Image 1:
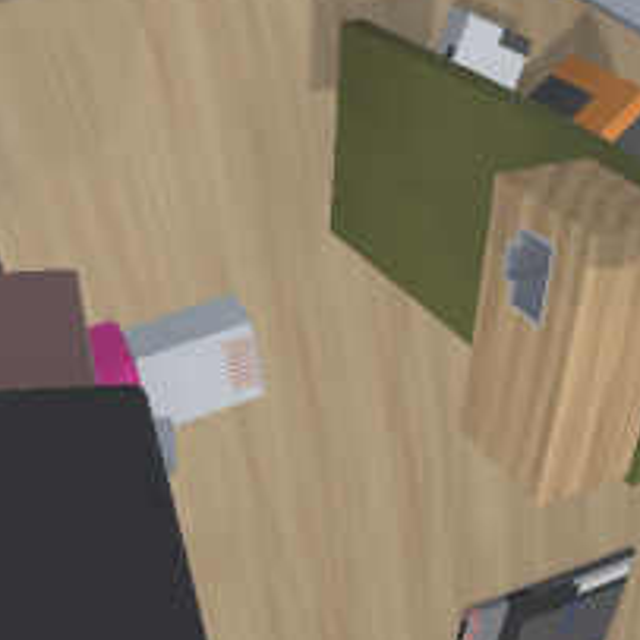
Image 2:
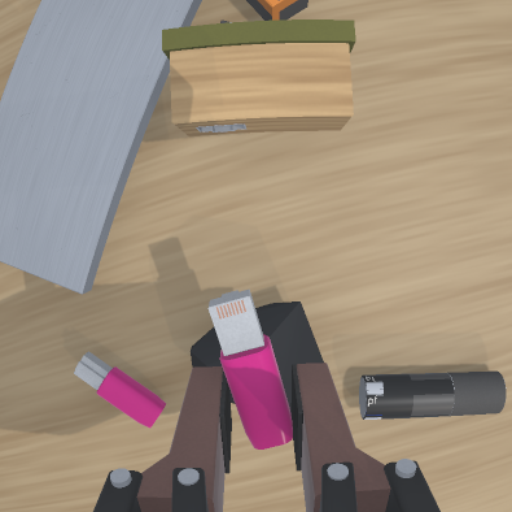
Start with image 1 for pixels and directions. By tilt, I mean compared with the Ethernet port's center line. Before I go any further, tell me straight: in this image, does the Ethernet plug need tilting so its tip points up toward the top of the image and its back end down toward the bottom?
No
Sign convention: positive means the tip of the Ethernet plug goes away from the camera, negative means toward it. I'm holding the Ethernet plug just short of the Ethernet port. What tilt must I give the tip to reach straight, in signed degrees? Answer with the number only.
14.3
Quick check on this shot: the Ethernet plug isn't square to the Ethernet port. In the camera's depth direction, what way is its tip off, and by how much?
Toward the camera, 14.3°
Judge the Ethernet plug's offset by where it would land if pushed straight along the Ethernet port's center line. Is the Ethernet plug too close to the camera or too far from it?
Too close
